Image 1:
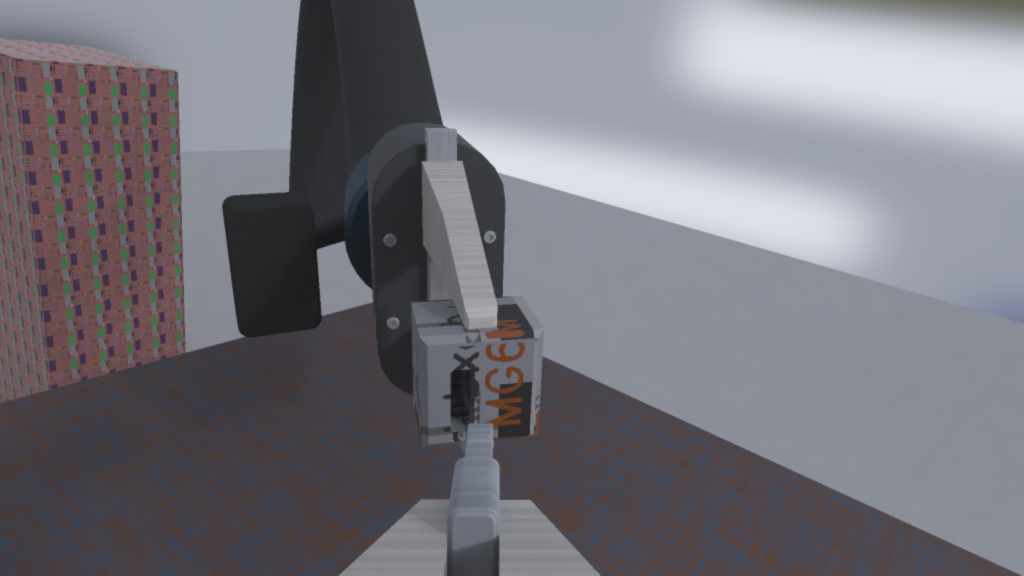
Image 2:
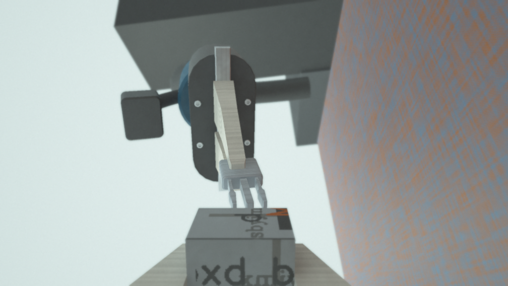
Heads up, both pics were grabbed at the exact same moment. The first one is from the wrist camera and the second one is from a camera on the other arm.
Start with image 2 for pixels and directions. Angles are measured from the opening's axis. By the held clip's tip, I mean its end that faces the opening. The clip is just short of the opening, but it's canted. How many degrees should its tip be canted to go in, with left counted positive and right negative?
+10°

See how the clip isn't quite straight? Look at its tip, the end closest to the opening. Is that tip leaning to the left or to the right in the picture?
Right

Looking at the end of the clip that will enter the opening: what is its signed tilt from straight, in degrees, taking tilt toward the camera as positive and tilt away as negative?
-12°

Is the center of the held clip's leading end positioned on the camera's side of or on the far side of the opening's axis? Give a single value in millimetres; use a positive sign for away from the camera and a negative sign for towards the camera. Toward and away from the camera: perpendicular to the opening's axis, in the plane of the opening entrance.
0.1
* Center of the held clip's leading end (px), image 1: (480, 456)
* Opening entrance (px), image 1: (462, 401)
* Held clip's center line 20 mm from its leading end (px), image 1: (477, 499)
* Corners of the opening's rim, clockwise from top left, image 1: (450, 370), (475, 368), (474, 430), (450, 432)
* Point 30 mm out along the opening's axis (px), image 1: (483, 468)
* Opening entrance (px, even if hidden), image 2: (249, 232)
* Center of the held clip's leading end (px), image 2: (250, 207)
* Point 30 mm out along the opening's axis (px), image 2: (249, 203)
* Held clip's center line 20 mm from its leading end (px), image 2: (243, 185)
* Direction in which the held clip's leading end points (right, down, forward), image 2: [0.18, 0.40, -0.90]
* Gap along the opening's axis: 25.0 mm
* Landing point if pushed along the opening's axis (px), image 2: (249, 232)
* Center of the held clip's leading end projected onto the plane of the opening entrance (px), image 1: (463, 401)
